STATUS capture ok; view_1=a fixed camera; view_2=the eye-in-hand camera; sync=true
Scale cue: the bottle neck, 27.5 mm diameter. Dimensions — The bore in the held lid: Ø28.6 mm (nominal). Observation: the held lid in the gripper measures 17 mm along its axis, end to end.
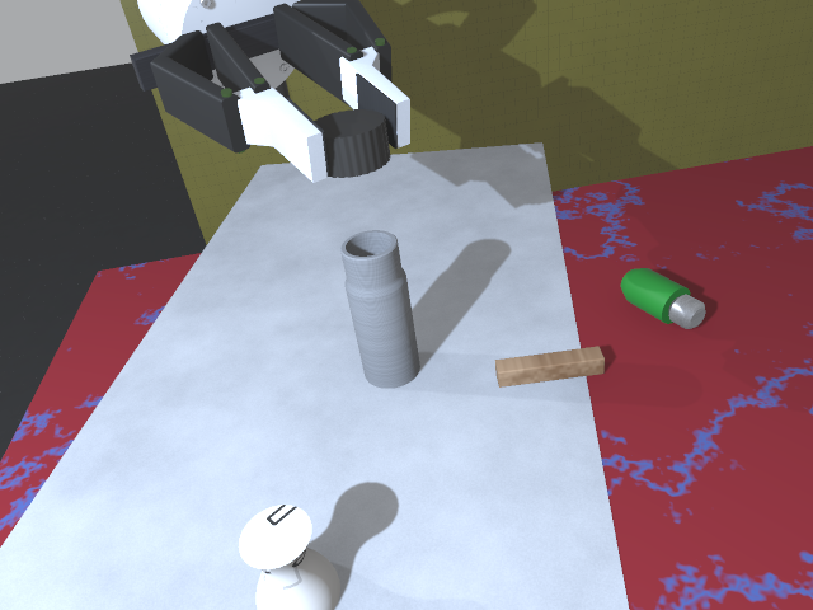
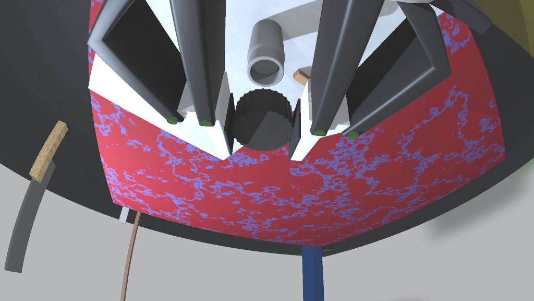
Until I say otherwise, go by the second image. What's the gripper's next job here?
It's lined up and straight, so push it straight on.

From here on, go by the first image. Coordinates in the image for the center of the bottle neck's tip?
(368, 244)

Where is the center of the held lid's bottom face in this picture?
(353, 161)

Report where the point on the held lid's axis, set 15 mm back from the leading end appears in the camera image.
(347, 128)

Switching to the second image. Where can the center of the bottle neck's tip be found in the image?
(265, 72)

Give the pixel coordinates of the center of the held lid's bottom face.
(263, 110)

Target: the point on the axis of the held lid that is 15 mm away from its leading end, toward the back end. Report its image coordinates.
(262, 129)

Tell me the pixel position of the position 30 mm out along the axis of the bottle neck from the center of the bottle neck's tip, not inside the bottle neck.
(264, 98)

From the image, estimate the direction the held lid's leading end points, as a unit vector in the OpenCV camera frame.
[0.01, -0.80, 0.60]

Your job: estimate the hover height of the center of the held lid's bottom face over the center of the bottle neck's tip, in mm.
41.9 mm

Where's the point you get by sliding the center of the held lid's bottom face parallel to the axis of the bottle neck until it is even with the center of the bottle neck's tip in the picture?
(265, 72)

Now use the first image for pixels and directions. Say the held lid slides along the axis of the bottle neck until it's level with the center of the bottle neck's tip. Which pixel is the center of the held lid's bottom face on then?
(368, 244)
